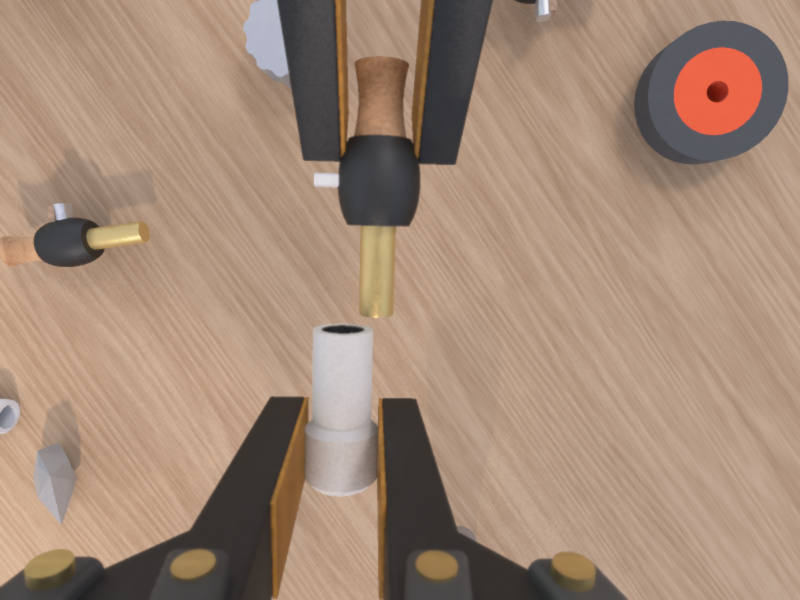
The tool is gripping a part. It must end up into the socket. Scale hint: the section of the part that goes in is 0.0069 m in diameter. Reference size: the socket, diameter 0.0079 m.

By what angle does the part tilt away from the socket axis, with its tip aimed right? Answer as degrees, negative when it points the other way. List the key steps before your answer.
Tip at (376, 314)
30 mm back along its center line: (379, 159)
If it were straight, that would be at (379, 159)
The difference has a component of 0.0 px left
At about 5.23 px/mm, that's 0.0 / 5.23 = 0.0 mm
Its rear end leans asin(0.0 / 30) = 0° that way
Final answer: 0
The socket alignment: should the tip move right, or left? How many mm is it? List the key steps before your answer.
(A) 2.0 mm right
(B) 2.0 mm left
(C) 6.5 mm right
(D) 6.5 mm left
Tip at (376, 314), socket at (343, 329)
Gap along the axis ≈ 2.6 mm
Pushed straight in, it lands at (375, 327)
Its miss has a component of 32.9 px right
Scale that way ≈ 5.07 px/mm
Offset = 32.9 / 5.07 = 6.5 mm
Final answer: D
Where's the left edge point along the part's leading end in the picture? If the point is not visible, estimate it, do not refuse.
(358, 314)
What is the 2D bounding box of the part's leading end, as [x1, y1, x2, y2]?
[359, 311, 393, 317]
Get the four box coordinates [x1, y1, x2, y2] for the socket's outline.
[322, 325, 363, 333]
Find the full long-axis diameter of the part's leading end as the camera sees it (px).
34 px
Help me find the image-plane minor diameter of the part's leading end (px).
6 px
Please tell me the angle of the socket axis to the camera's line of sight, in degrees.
78°
